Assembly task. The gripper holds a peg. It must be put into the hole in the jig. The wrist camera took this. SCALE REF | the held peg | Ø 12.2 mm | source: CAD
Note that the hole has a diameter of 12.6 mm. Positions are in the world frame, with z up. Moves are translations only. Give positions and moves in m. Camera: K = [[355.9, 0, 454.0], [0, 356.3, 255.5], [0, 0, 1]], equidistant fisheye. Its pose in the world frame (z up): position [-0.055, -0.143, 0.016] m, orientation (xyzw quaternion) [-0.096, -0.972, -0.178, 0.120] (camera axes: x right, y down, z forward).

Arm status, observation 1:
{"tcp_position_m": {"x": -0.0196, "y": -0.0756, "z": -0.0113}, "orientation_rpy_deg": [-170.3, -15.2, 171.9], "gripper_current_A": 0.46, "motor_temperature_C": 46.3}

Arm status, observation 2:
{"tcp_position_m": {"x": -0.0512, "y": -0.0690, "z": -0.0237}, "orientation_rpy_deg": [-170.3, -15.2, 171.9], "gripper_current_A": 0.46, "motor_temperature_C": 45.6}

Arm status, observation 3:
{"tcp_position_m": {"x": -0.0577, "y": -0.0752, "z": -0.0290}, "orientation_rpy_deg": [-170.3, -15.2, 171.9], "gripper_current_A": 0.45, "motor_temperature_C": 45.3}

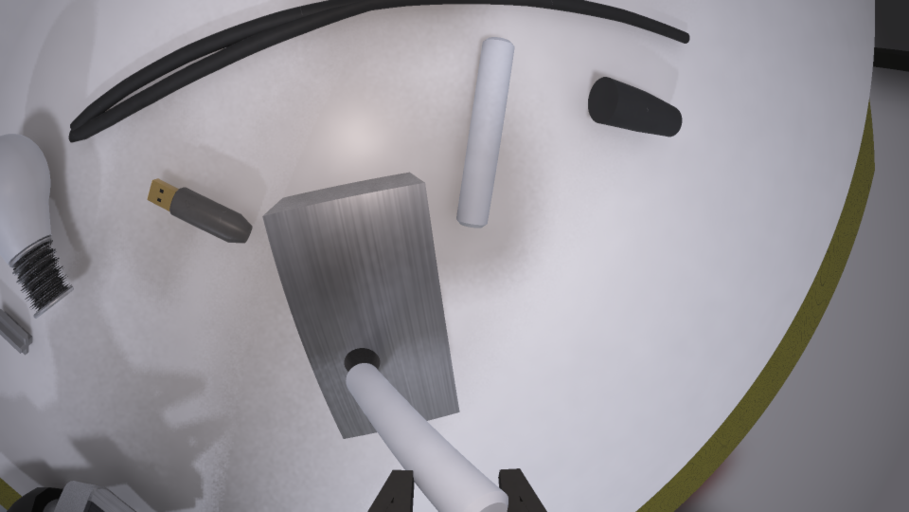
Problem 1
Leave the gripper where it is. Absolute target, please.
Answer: {"x": -0.0577, "y": -0.0752, "z": -0.0290}
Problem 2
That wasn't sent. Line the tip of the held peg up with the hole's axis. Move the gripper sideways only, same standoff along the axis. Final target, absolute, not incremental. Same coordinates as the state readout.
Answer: {"x": -0.0592, "y": -0.0791, "z": -0.0290}
